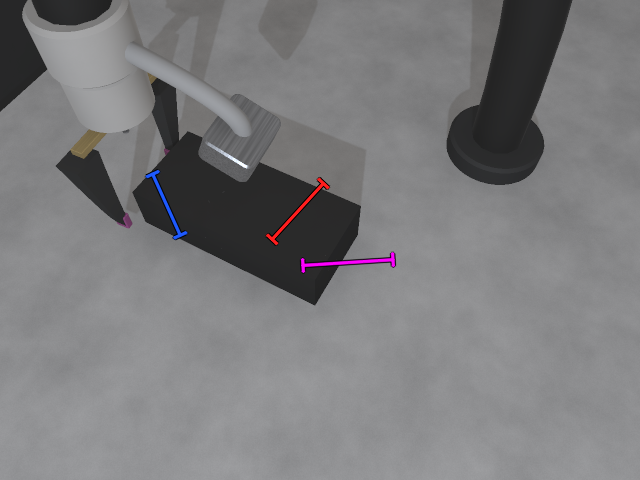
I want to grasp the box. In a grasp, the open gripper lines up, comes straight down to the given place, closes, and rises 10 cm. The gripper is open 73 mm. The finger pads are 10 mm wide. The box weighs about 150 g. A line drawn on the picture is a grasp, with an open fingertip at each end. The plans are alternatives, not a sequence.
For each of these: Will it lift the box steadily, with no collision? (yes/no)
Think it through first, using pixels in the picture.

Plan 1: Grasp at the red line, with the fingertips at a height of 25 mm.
Open fingertips: [272, 239] and [323, 183]
Way in: a finger hits the box at [271, 235].
Answer: no

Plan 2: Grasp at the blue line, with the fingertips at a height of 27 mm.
Open fingertips: [152, 174] and [180, 235]
Way in: clear.
The fingers overlap it by 17 mm from their tips.
They meet a corner or a slope.
That's too steep for friction to hold.
Answer: no
